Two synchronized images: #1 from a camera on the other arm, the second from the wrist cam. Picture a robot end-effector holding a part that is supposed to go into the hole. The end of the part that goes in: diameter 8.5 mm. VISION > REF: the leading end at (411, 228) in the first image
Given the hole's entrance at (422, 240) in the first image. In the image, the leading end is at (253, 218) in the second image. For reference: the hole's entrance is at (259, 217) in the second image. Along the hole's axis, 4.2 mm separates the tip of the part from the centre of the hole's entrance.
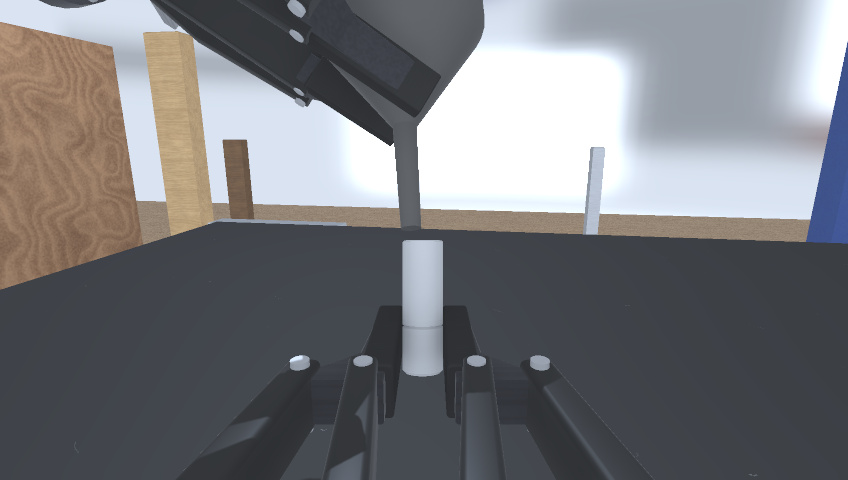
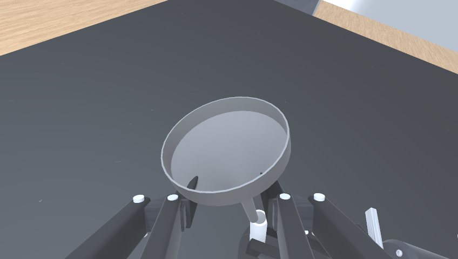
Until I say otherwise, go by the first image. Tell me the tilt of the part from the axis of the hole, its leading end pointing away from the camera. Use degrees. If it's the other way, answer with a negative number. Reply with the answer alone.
-11
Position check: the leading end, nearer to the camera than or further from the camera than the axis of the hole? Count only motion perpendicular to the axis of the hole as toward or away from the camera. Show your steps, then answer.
The first image: leading end at (411, 228), hole at (422, 240)
The second image: leading end at (253, 218), hole at (259, 217)
Let g be the gap along the axis, d the offset away from the first image's camera, and s the offset to the right in the first image
s ≈ -3.9 mm
In the first image it looks 4.1 mm out along the axis: 1.0 g - 0.04 d = 4.1
In the second image it looks -3.9 mm across the axis (right is positive): -1.0 d + 0.09 s = -3.9
Solving: g = 4.2 mm, d = 3.5 mm
So: further
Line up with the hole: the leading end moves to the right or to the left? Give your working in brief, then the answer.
Leading end at (411, 228), hole at (422, 240)
Gap along the axis ≈ 4.2 mm
Pushed straight in, it lands at (411, 241)
Its miss has a component of 11.8 px to the left
Scale that way ≈ 3.04 px/mm
Offset = 11.8 / 3.04 = 3.9 mm
So: right
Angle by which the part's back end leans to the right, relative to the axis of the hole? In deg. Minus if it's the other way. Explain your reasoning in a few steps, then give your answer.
Leading end at (411, 228)
50 mm back along its center line: (402, 93)
If it were straight, that would be at (411, 80)
The difference has a component of 9.2 px to the left
At about 2.87 px/mm, that's 9.2 / 2.87 = 3.2 mm
Its back end leans asin(3.2 / 50) = 4° that way, so its leading end points to the right
So: -4
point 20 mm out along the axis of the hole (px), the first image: (422, 179)
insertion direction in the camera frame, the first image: [0.00, 1.00, -0.04]
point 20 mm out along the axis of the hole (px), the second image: (260, 202)
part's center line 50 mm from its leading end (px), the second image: (238, 177)
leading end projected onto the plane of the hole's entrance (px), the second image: (253, 221)
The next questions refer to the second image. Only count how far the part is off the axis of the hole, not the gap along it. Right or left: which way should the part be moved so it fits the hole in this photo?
right
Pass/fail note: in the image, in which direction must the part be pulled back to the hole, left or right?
Right
